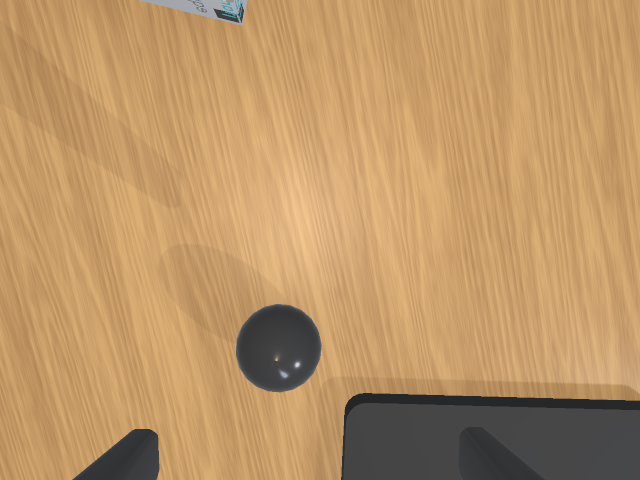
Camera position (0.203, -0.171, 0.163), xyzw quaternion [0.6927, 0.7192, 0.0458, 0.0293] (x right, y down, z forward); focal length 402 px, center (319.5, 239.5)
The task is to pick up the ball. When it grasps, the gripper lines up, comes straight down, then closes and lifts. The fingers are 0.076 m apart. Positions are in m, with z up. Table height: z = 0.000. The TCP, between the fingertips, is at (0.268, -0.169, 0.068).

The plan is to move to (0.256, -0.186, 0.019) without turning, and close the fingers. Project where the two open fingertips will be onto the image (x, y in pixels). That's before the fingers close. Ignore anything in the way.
(163, 339) and (368, 338)

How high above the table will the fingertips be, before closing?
0.019 m

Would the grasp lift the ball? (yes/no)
yes

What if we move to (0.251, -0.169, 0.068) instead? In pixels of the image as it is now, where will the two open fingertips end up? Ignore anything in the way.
(158, 388) and (464, 387)

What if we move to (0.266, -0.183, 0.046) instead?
(141, 403) and (390, 402)

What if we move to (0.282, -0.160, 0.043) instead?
(216, 447) and (454, 446)

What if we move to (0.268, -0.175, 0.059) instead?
(150, 433) and (428, 431)

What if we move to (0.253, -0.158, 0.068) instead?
(203, 398) and (507, 397)
